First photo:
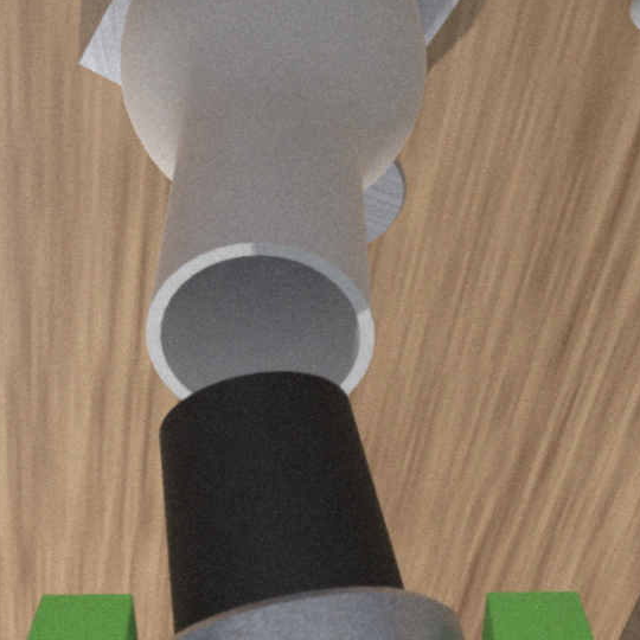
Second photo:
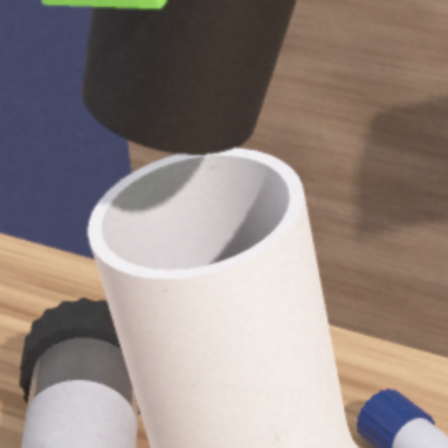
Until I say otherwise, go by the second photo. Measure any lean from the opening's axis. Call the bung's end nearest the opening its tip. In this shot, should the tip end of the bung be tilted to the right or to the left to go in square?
It should be tilted to the right.
